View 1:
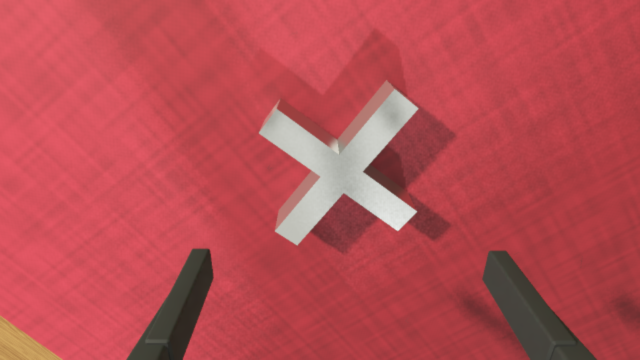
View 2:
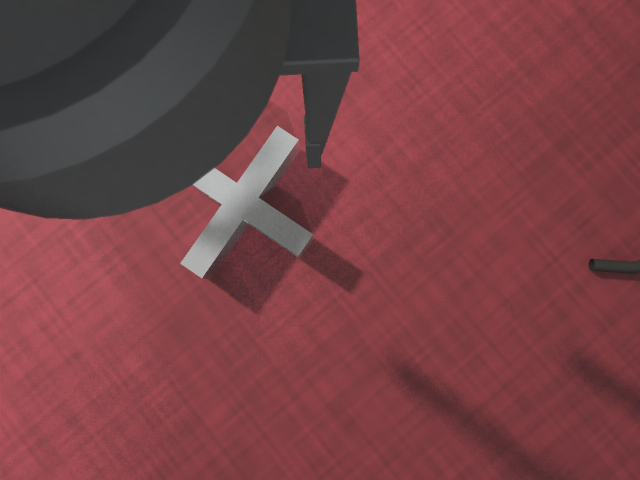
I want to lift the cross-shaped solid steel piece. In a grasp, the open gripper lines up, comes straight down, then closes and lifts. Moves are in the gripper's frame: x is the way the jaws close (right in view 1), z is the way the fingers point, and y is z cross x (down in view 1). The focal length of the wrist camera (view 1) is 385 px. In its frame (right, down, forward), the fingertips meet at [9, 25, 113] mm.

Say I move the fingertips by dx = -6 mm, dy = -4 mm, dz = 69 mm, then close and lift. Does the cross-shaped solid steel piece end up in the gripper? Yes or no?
No

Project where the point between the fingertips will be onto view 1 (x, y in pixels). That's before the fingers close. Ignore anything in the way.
[324, 163]

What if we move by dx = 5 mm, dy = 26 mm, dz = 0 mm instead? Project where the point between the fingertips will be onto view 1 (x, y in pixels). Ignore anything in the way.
[359, 330]

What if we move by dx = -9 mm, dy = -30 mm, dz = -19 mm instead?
[320, 204]
